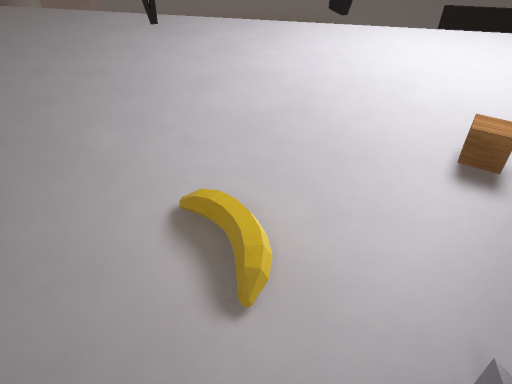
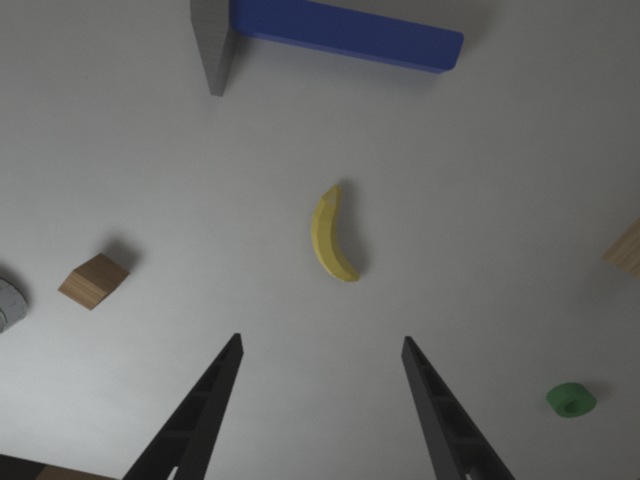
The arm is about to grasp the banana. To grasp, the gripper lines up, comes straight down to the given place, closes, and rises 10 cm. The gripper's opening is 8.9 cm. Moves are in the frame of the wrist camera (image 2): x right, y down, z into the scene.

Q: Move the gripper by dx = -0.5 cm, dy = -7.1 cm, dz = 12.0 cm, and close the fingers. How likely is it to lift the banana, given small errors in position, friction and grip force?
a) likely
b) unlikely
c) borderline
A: c

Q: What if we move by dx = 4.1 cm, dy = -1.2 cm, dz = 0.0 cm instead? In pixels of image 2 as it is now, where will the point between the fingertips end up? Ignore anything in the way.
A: (395, 323)

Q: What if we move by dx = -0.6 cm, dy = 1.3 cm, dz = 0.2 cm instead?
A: (311, 365)

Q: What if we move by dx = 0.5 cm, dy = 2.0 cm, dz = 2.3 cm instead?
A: (329, 360)

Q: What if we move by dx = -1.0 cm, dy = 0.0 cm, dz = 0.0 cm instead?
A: (304, 344)

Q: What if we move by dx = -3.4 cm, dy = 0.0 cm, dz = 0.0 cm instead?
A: (260, 344)

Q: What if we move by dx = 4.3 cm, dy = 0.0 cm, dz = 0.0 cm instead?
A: (399, 344)

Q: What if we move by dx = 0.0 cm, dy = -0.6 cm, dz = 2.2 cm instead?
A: (321, 321)
